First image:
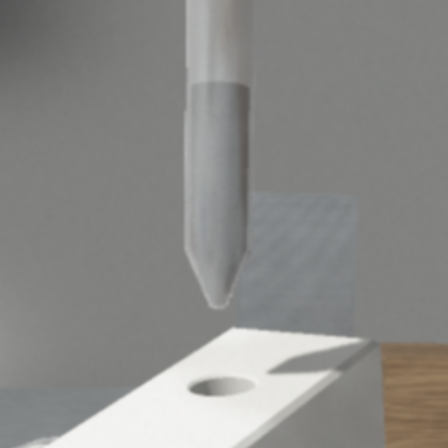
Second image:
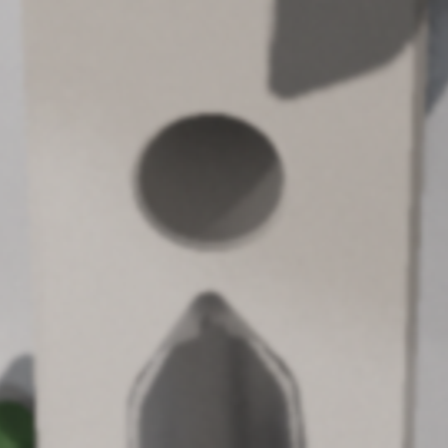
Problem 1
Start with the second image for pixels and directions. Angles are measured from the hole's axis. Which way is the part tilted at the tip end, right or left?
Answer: Left
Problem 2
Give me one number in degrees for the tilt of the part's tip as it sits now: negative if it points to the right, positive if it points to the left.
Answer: +5.1°
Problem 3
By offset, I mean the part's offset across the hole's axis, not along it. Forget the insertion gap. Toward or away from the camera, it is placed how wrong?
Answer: Too far away from the camera
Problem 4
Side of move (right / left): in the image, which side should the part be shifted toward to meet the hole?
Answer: Left
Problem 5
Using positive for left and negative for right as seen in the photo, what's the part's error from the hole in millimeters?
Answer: -0.9 mm
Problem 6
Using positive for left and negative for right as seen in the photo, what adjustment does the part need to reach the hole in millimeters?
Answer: +0.9 mm
